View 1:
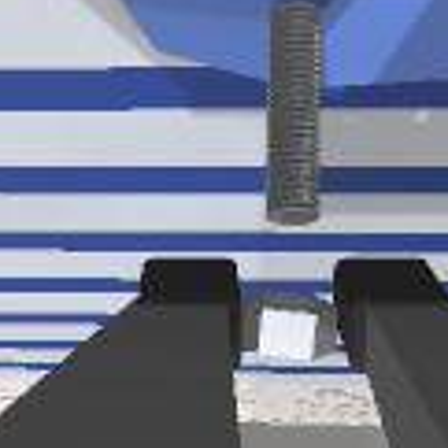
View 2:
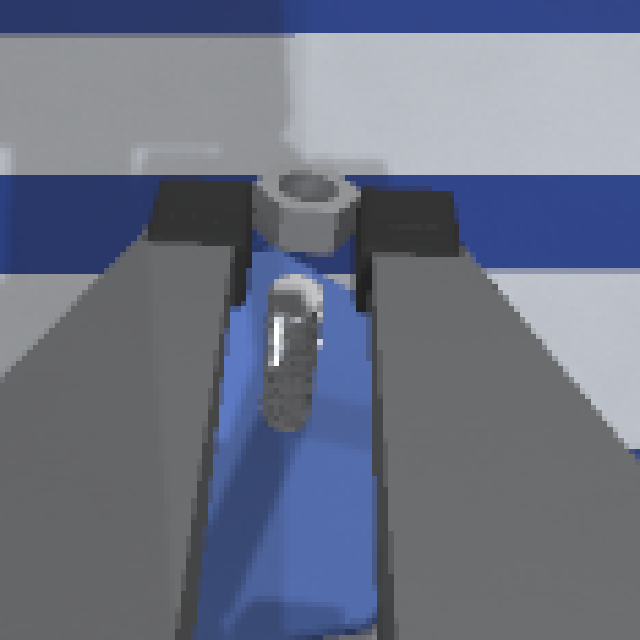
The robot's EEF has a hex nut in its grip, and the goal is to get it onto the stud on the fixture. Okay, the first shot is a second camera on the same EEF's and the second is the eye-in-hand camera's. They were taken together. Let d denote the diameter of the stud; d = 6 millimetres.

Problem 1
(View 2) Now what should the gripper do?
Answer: Swing the hex nut's rear end 3° left and 24° closer to the camera, pivoting on its leading end. Move the hex nut 2.6 mm closer to the camera. Then guide it straight on.

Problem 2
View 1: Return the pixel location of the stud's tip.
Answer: (292, 219)

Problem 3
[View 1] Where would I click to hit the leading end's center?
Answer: (289, 300)

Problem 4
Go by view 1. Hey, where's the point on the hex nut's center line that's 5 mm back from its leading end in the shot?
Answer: (284, 345)

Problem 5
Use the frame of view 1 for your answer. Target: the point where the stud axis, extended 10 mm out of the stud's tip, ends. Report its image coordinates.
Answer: (291, 311)

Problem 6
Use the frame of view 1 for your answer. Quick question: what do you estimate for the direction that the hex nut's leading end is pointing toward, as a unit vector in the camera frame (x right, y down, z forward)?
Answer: [0.09, -0.98, -0.17]

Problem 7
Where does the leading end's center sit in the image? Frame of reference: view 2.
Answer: (301, 230)

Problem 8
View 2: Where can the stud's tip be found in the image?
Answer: (296, 295)

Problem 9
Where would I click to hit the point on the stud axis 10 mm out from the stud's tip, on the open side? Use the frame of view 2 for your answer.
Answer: (301, 240)

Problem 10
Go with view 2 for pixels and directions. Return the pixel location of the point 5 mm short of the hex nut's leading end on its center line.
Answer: (307, 188)

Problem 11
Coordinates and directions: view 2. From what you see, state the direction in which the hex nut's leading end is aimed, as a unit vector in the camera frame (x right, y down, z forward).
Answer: [-0.09, 0.89, 0.45]

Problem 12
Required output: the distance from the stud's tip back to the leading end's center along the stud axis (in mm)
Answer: 8.2

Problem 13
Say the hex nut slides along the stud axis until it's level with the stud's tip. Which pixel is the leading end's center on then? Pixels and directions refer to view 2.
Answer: (297, 275)

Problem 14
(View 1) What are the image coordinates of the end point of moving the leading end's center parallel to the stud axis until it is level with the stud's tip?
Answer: (290, 225)

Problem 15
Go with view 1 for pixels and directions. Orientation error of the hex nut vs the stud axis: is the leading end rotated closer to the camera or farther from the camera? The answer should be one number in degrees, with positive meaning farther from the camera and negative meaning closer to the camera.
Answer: -23
